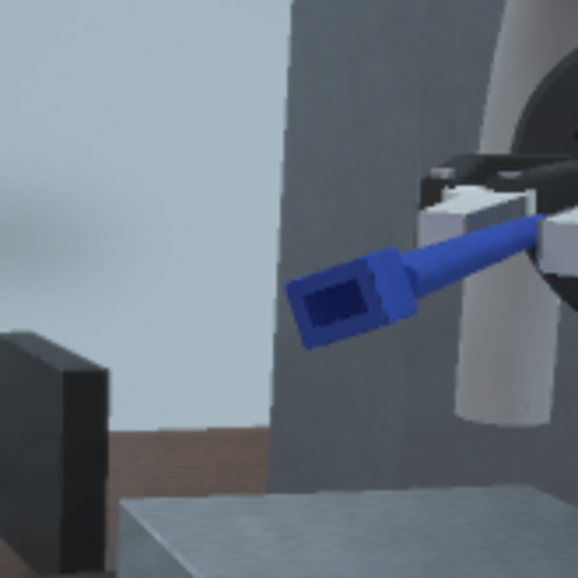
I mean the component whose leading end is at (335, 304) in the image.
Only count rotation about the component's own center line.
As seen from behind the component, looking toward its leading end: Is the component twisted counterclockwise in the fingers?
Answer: no
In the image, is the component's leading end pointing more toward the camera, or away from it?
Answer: toward
